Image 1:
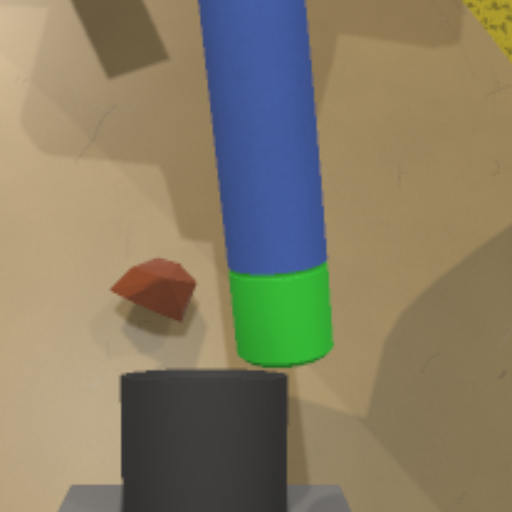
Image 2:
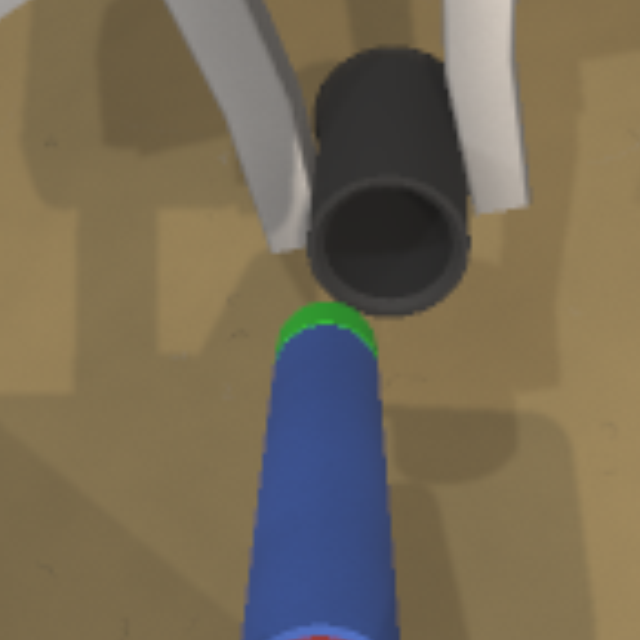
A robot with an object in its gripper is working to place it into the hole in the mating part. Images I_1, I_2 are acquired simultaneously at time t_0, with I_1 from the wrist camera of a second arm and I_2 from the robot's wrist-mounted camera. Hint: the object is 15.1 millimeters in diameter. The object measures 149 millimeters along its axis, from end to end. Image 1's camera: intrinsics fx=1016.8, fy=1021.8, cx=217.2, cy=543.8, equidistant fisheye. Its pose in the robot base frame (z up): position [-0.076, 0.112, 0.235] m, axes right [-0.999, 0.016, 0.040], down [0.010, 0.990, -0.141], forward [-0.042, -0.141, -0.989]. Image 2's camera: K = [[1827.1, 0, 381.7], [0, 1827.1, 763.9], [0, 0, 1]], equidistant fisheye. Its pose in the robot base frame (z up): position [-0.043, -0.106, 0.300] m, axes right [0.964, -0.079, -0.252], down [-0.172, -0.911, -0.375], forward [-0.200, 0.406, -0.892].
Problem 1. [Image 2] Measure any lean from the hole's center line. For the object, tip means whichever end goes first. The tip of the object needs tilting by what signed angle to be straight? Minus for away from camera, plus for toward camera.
+16.9°
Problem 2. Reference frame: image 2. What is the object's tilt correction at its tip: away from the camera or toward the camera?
The tip needs 16.9° toward the camera.
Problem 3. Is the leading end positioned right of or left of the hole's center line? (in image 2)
left
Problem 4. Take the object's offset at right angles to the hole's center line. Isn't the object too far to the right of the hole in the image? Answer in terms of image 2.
No
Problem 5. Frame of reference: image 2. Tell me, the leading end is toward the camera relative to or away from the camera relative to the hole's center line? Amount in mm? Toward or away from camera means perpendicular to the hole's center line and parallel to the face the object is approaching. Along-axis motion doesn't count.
away, 17 mm
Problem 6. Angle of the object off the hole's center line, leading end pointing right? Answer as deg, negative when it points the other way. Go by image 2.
-1.4
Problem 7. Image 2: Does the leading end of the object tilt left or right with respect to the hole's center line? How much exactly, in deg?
left, 1.4 degrees
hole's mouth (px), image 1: [204, 374]
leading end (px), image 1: [285, 353]
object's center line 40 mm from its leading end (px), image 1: [261, 95]
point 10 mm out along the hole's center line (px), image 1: [204, 304]
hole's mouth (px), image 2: [388, 248]
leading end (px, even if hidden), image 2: [326, 348]
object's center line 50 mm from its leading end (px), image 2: [324, 451]
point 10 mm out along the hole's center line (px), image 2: [387, 281]
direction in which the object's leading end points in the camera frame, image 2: [-0.02, -0.47, 0.88]
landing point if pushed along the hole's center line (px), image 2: [327, 340]
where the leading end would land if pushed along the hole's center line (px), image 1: [285, 368]
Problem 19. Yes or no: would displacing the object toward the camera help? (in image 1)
Yes
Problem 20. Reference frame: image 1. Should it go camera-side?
Yes.
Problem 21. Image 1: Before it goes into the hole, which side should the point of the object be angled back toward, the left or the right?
It should be angled back toward the left.
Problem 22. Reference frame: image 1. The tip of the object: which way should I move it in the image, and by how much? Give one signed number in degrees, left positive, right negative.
5.7°
